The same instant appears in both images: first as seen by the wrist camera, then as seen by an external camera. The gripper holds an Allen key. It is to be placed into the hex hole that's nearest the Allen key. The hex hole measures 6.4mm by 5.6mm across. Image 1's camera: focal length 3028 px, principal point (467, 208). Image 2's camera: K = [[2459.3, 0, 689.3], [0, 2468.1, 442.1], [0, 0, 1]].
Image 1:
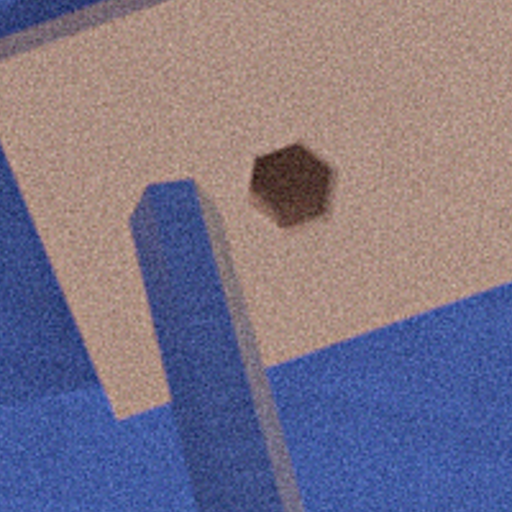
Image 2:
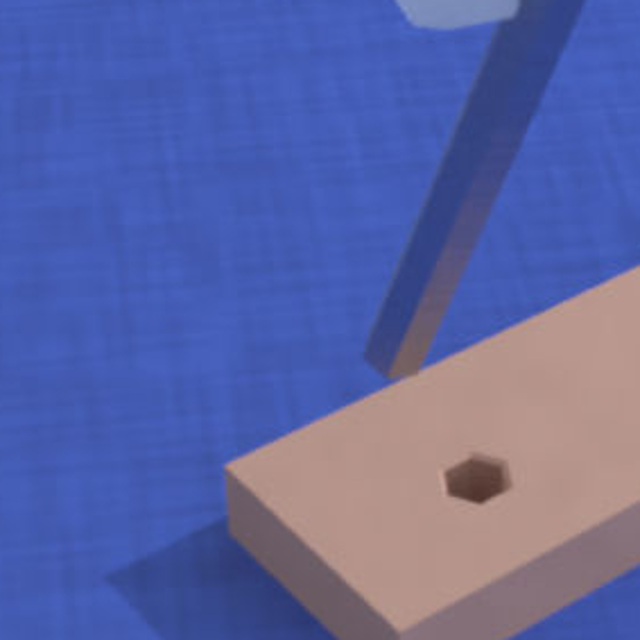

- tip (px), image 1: (172, 211)
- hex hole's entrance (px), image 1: (289, 188)
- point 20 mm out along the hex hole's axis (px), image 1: (282, 273)
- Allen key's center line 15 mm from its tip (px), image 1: (207, 343)
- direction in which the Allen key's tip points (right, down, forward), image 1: [-0.22, -0.53, 0.82]
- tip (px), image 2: (391, 356)
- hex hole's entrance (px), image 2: (475, 477)
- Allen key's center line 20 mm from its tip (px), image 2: (453, 214)
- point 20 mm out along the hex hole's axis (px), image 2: (478, 307)
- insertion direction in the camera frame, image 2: [-0.07, 0.75, 0.66]
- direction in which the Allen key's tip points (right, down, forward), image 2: [-0.35, 0.56, 0.75]
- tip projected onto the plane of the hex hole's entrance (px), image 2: (393, 475)
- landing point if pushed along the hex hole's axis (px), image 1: (185, 153)

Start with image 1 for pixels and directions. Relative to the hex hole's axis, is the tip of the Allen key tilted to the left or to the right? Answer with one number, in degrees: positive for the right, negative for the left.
-13

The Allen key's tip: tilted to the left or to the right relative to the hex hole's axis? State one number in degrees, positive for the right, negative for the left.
-13

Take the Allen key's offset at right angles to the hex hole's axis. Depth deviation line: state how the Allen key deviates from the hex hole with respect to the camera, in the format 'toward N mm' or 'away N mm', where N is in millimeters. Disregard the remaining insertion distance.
toward 1.3 mm

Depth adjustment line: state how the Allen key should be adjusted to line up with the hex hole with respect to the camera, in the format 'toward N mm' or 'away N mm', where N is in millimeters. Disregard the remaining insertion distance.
away 1.3 mm

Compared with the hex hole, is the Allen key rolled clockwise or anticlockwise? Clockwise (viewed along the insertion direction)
clockwise

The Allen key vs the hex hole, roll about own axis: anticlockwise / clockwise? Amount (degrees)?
16 deg clockwise

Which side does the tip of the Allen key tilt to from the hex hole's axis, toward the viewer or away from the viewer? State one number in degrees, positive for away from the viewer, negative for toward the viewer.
-15
